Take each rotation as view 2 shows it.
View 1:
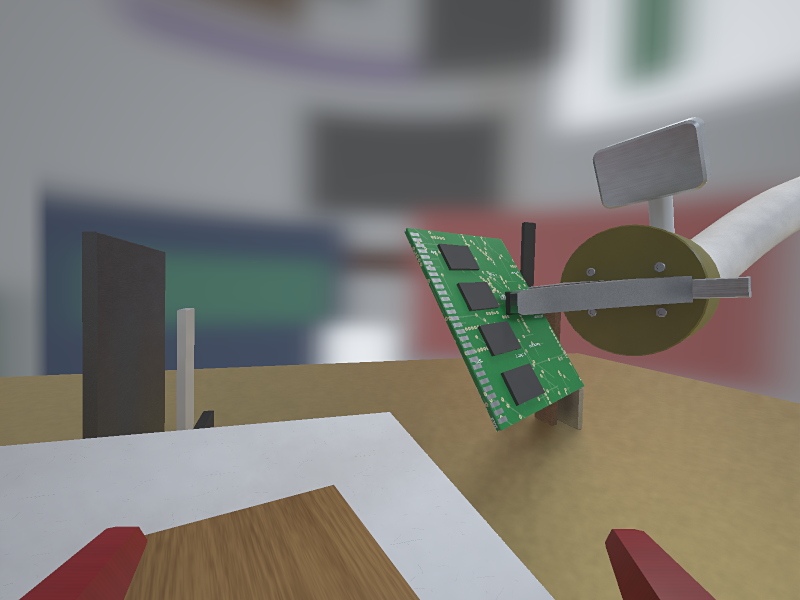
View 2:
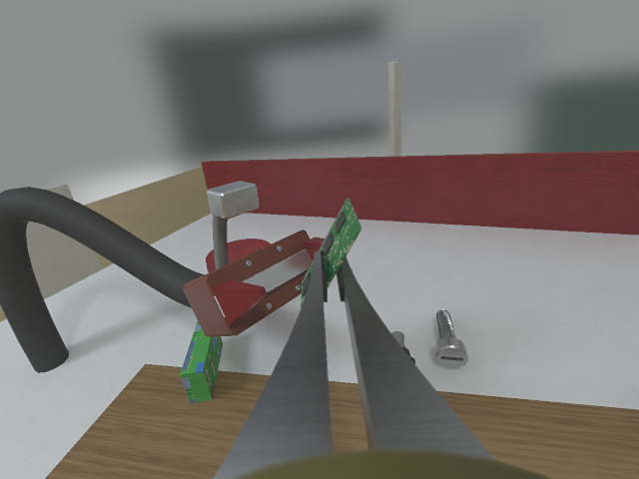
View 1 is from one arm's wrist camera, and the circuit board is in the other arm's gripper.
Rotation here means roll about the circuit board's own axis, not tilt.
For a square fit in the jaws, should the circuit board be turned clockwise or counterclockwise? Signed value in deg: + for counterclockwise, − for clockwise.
29

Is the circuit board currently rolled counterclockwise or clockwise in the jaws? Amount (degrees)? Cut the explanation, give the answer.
29° clockwise
